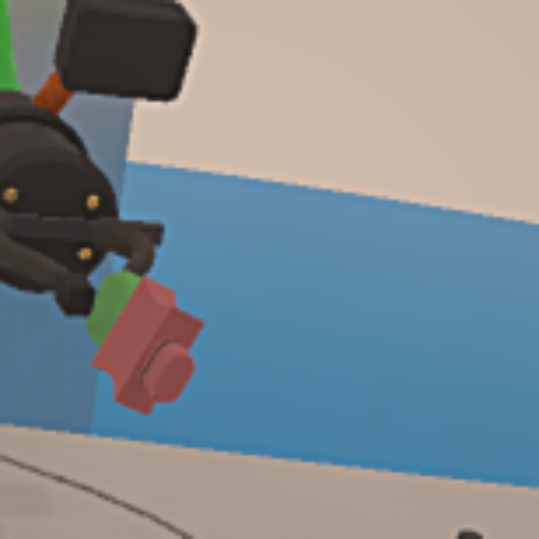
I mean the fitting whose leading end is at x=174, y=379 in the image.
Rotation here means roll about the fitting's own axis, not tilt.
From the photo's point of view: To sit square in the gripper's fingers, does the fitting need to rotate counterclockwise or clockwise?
Counterclockwise
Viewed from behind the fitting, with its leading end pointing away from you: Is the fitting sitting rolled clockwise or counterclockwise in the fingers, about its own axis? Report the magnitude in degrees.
23° counterclockwise
